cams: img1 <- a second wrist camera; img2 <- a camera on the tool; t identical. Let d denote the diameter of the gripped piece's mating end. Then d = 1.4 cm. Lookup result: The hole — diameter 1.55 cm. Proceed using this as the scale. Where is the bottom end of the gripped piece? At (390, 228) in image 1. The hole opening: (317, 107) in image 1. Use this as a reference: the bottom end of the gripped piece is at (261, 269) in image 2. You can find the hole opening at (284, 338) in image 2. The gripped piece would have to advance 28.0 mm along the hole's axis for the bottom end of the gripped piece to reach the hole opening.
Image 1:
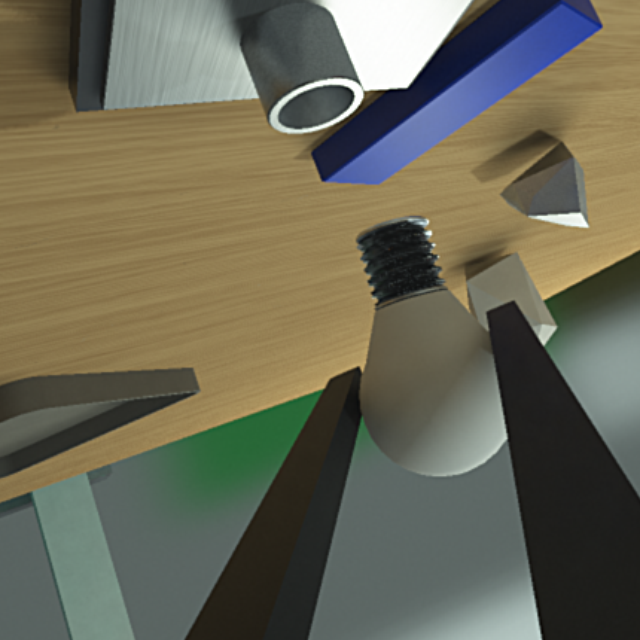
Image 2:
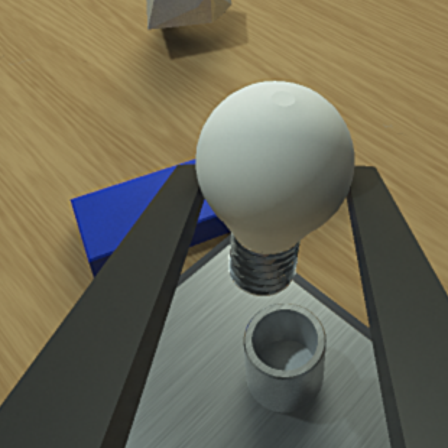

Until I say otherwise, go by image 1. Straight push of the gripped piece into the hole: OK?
No. Swing the gripped piece's back end 5 deg right and 3 deg to the near side, pivoting on its leading end. Shift the gripped piece 4 mm left and 2 mm to the far side. Then guide it straight in.
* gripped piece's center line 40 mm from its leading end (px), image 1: (454, 445)
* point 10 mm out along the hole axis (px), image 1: (335, 153)
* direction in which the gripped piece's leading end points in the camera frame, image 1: [-0.29, -0.95, 0.14]
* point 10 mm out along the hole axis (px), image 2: (284, 314)
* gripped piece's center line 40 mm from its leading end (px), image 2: (280, 119)
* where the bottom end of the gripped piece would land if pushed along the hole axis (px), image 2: (264, 342)
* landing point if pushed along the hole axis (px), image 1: (337, 95)
